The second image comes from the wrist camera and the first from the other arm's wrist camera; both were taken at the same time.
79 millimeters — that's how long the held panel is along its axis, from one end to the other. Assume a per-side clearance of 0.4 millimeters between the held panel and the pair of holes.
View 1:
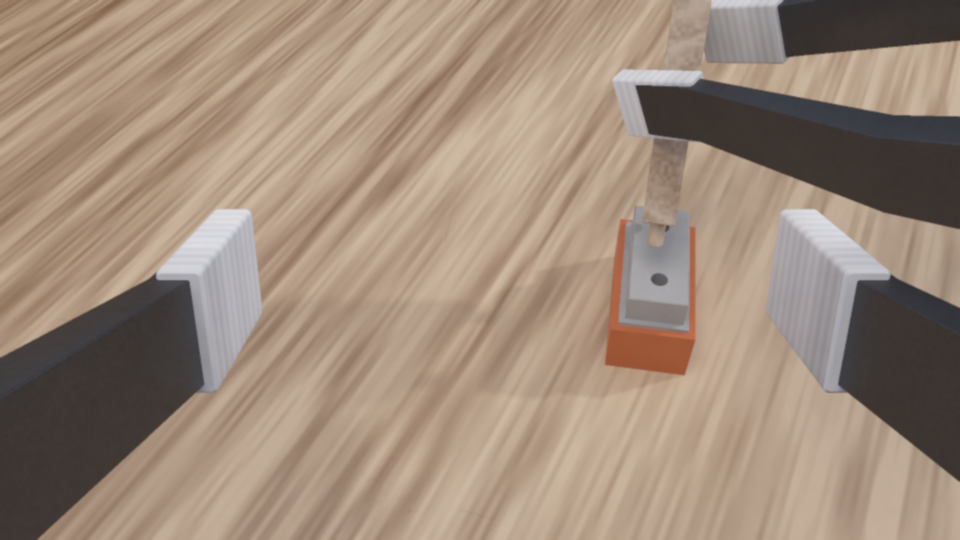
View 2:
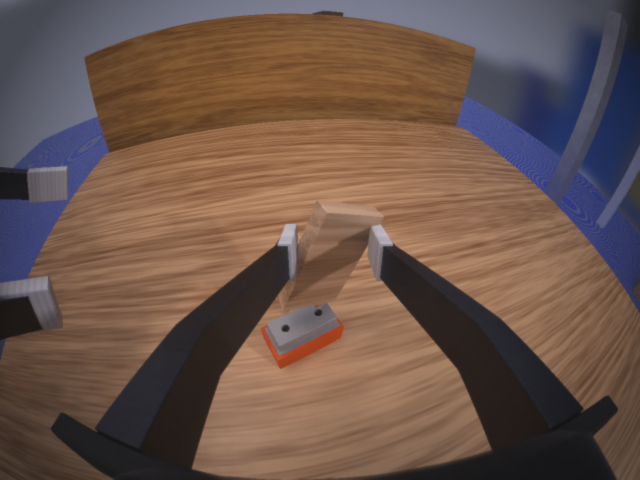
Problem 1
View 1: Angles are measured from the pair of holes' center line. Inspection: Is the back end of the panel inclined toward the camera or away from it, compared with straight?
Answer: The back end is inclined 22° away from the camera.
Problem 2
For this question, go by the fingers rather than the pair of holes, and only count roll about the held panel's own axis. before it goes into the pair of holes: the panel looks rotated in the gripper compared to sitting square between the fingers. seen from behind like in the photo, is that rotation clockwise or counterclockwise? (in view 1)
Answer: counterclockwise
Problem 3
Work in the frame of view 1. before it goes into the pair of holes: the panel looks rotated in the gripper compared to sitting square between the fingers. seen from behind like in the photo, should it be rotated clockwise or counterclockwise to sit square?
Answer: clockwise
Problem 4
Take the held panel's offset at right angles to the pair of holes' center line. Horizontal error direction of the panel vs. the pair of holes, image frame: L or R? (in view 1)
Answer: L
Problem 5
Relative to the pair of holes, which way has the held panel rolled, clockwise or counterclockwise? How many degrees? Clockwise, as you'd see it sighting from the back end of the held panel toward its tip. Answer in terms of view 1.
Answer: 3° clockwise
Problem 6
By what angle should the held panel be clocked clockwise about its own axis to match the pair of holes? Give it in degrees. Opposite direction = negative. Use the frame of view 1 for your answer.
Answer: -3
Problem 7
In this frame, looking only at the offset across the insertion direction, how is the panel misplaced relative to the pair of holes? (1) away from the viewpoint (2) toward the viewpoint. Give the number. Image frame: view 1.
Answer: 1
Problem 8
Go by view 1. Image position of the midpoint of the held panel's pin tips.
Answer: (656, 229)
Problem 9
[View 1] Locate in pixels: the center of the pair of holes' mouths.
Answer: (660, 252)
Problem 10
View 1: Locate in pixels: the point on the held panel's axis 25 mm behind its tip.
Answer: (666, 160)
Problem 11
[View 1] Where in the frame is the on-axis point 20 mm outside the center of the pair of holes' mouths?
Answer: (669, 211)
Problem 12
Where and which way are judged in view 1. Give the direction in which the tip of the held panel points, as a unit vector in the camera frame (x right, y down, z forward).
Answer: [-0.04, 0.89, 0.45]
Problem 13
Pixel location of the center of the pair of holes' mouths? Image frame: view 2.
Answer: (302, 320)
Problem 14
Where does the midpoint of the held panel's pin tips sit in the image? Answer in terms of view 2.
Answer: (301, 309)
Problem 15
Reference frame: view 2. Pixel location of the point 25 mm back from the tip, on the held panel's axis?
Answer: (314, 284)
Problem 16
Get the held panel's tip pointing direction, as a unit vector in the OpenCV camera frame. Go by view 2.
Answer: [-0.37, 0.78, 0.51]
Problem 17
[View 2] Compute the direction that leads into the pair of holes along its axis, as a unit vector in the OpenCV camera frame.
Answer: [-0.06, 0.70, 0.72]
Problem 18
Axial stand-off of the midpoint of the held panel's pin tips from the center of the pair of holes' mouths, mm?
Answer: 10 mm
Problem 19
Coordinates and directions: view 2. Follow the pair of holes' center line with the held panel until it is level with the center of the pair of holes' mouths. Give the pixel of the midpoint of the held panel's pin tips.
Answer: (301, 316)
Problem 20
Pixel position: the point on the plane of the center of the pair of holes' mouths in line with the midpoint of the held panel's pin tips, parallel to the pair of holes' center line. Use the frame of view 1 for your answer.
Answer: (652, 248)
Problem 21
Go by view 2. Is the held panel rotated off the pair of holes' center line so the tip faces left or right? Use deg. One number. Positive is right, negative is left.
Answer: -19
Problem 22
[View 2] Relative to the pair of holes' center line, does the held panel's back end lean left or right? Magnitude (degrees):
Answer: 19° right
